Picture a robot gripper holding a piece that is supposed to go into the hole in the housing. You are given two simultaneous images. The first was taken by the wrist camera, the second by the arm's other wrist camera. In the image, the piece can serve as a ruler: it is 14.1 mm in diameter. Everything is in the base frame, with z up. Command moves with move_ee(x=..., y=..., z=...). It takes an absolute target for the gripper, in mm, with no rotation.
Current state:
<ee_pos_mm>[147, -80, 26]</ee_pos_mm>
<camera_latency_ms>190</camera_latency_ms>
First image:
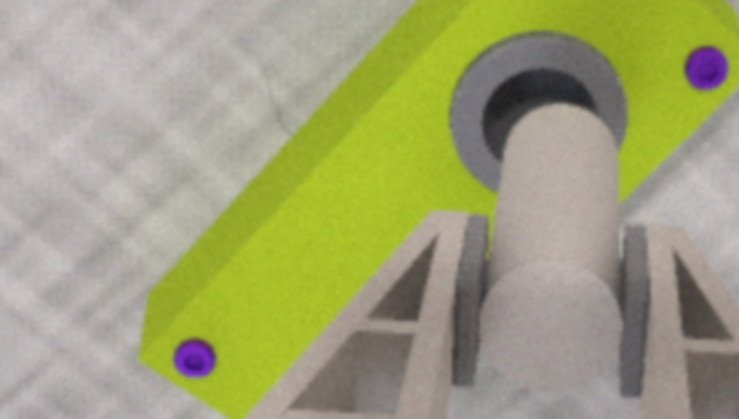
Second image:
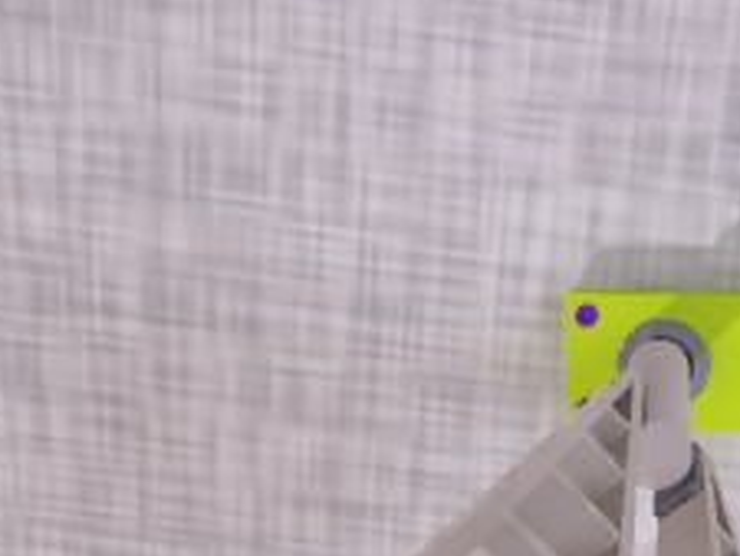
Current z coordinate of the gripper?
26 mm
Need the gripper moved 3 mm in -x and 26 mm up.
move_ee(x=144, y=-80, z=52)
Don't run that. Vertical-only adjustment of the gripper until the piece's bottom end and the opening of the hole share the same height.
move_ee(x=147, y=-80, z=15)
